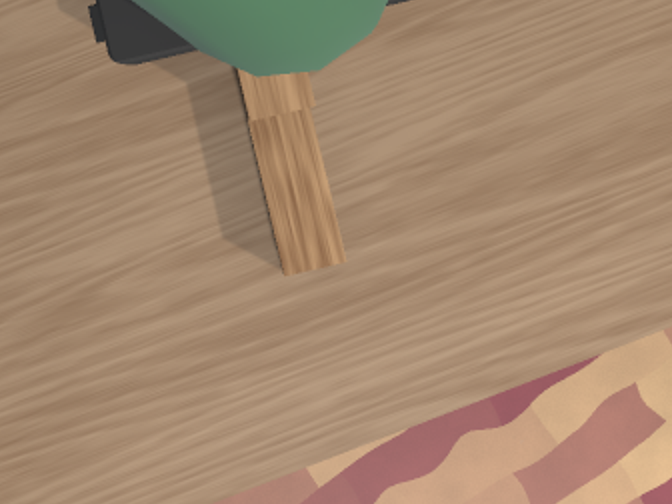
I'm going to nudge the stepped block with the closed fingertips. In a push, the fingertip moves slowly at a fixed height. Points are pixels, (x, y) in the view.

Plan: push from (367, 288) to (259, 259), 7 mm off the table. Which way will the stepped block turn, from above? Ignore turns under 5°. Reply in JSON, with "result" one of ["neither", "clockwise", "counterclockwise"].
{"result": "clockwise"}
